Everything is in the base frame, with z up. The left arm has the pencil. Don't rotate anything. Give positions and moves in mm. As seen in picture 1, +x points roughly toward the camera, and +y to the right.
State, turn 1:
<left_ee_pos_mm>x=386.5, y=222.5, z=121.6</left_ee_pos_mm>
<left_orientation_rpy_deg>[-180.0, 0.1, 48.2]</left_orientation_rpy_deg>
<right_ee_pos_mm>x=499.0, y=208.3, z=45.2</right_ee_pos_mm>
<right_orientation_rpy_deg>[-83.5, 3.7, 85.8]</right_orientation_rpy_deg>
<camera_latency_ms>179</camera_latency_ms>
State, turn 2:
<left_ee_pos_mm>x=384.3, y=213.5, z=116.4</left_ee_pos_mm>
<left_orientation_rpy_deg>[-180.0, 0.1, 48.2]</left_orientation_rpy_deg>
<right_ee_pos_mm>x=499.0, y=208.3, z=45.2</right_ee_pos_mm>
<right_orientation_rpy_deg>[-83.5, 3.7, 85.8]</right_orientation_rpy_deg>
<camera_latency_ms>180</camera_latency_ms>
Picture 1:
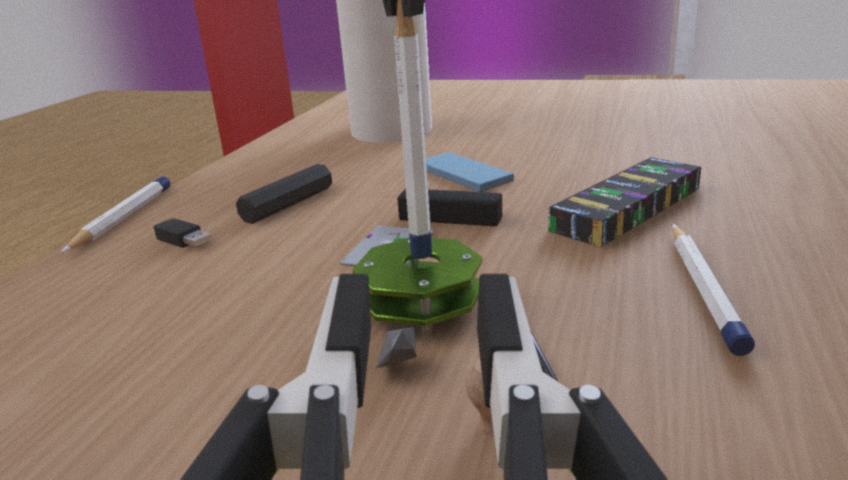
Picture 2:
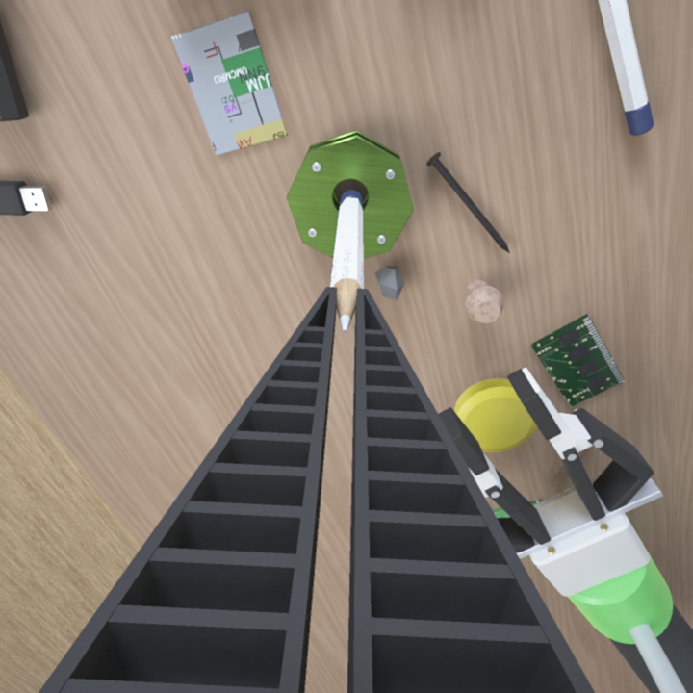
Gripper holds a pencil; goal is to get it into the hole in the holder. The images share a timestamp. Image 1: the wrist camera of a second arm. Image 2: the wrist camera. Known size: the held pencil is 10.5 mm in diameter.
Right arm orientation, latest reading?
[-83.5, 3.7, 85.8]

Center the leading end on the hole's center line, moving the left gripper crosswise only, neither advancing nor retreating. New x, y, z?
x=383.5, y=213.4, z=116.4
